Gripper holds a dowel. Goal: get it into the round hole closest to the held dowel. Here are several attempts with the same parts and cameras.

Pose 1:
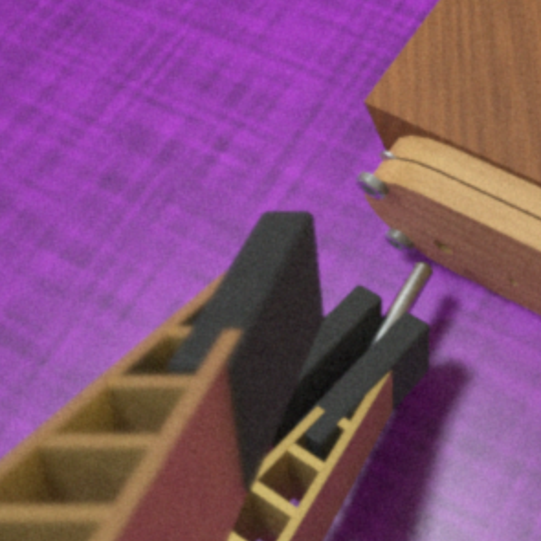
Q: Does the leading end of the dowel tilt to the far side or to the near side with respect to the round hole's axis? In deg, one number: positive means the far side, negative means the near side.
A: 5
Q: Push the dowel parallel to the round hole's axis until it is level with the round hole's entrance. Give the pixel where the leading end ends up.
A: (437, 248)

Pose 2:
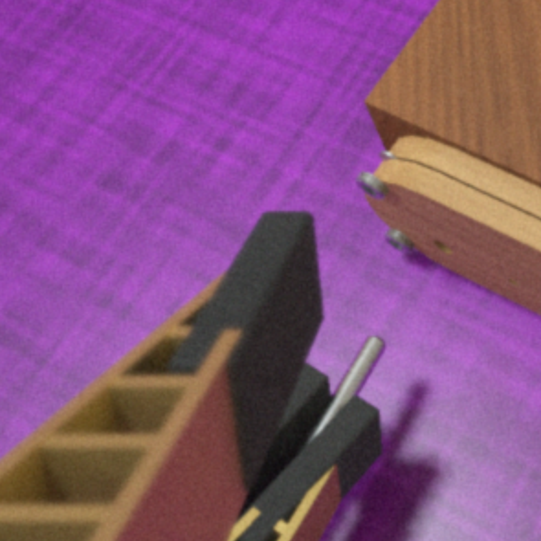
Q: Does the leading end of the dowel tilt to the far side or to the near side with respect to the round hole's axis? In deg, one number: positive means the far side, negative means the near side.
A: 8
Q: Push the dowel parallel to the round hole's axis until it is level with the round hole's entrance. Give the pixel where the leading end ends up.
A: (442, 241)

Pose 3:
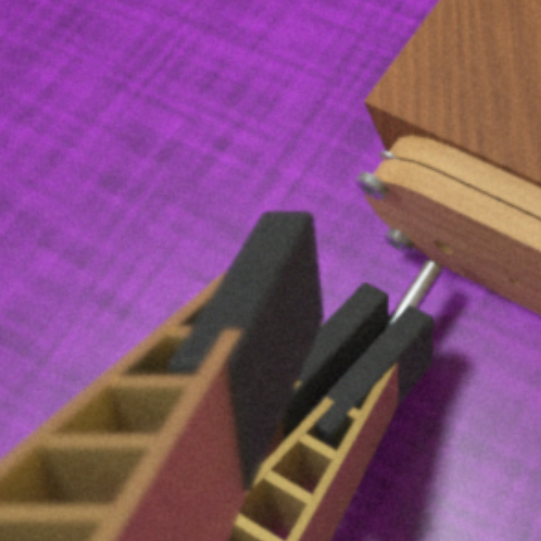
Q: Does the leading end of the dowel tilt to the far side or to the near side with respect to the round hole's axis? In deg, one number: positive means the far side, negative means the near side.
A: 0
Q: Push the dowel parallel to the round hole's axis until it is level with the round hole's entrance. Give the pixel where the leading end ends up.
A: (443, 252)

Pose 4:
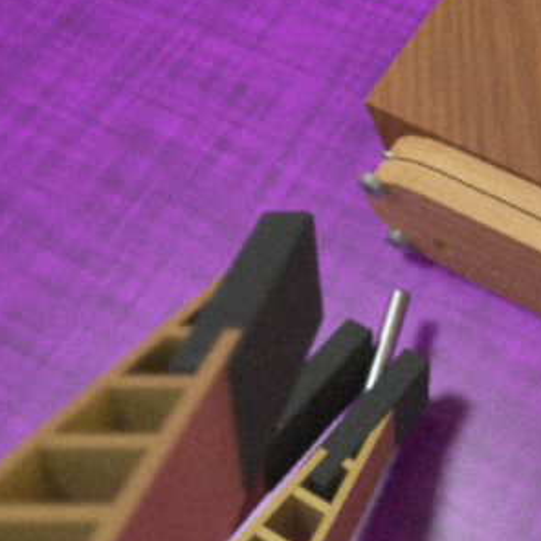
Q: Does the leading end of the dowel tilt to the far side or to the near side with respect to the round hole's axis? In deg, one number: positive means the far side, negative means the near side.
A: 8
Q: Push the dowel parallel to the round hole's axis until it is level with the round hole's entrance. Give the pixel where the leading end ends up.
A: (431, 246)

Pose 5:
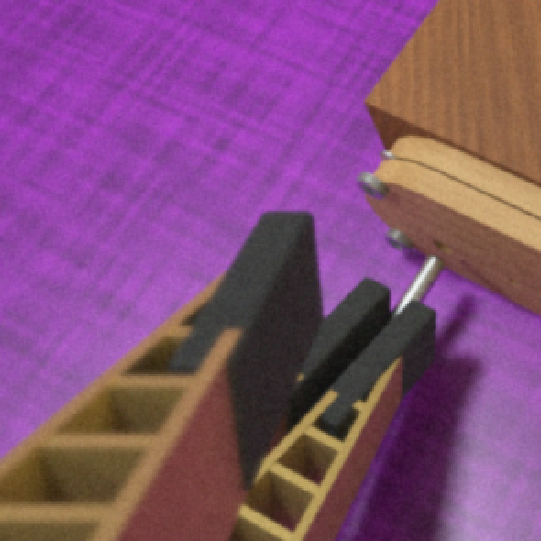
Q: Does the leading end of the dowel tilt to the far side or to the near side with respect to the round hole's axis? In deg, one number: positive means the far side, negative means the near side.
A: 0
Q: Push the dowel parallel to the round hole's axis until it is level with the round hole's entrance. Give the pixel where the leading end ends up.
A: (445, 247)

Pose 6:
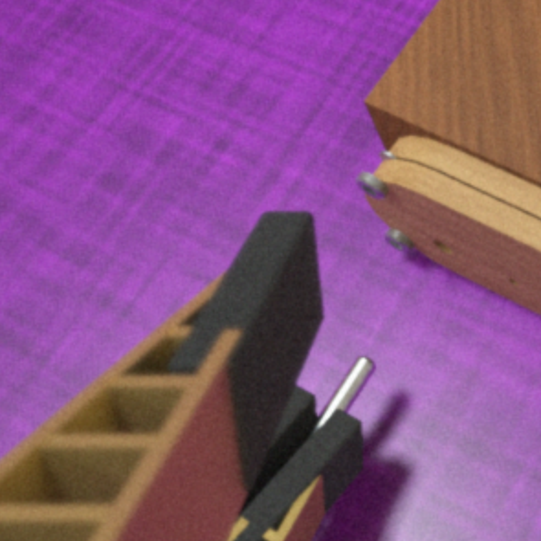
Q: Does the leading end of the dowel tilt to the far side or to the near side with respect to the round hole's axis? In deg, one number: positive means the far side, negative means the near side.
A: 0
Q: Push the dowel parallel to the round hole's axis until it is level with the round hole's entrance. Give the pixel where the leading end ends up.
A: (442, 247)

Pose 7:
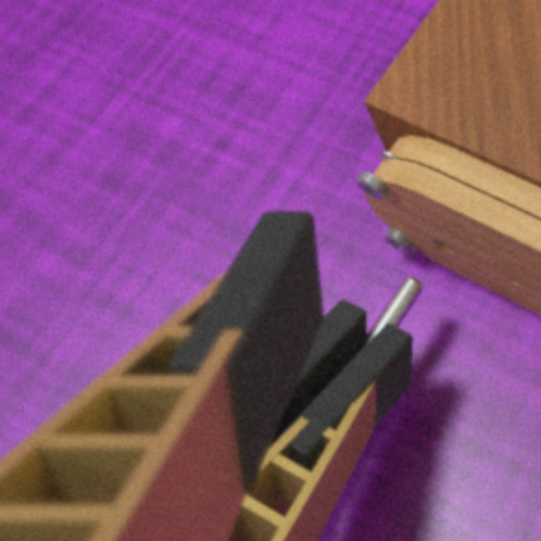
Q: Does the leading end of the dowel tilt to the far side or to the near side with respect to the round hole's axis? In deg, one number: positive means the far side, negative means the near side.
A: 2
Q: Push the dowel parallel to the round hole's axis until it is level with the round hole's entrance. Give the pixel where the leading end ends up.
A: (440, 243)

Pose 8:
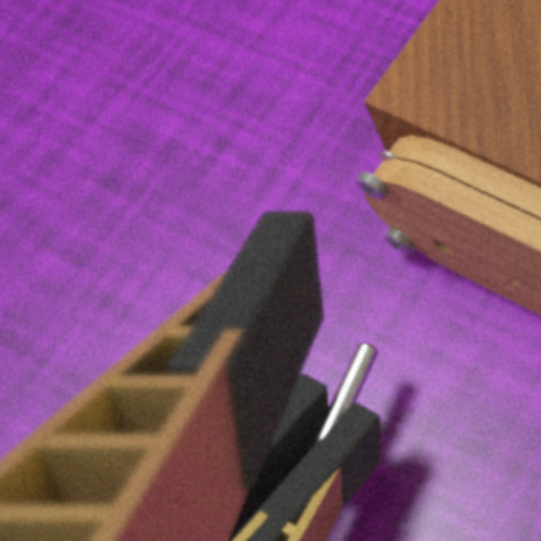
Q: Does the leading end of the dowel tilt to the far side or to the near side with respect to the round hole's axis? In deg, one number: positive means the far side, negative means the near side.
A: 3
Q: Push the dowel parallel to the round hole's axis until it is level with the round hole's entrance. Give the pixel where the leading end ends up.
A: (437, 242)
